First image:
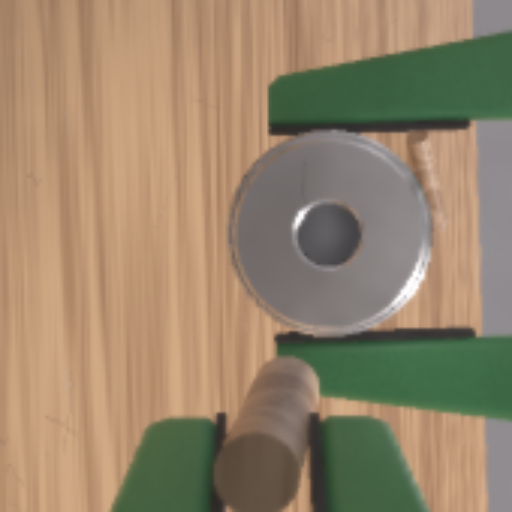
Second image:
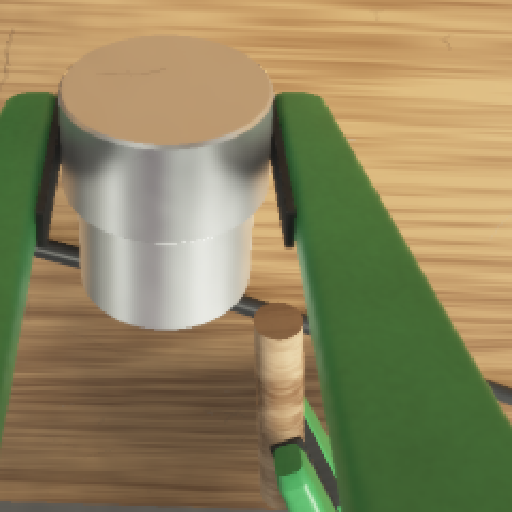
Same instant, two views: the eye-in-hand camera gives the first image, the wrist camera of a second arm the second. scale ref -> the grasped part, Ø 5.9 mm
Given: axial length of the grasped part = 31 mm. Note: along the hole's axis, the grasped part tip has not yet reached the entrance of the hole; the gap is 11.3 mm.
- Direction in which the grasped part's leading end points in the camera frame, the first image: [0.08, -0.10, 0.99]
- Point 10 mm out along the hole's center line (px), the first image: (328, 236)
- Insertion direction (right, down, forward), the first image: [0.05, -0.03, 1.00]
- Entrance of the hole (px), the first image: (328, 234)
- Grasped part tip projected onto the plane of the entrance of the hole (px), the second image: (283, 246)

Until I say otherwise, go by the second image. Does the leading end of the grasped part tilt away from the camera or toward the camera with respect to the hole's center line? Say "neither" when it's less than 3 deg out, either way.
neither

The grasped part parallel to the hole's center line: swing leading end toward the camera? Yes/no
No

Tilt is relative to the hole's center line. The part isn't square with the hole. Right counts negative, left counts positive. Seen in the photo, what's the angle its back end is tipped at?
-4°

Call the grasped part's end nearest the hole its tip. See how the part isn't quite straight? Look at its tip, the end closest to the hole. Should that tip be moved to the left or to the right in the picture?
Right
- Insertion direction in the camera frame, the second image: [0.00, -0.90, -0.44]
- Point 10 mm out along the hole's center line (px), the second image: (165, 338)
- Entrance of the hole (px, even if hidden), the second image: (165, 270)
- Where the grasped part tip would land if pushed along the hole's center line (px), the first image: (289, 375)
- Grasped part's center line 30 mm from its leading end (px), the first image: (258, 471)

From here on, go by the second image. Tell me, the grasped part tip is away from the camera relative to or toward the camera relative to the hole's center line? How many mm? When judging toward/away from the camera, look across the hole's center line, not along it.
Away, 5 mm

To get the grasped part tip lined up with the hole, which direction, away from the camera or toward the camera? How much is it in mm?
Toward, 5 mm
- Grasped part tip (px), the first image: (286, 389)
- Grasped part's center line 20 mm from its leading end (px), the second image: (280, 433)
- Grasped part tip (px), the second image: (278, 320)

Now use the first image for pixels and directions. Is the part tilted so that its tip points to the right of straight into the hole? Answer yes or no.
yes

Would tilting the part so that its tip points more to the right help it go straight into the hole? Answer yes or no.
no
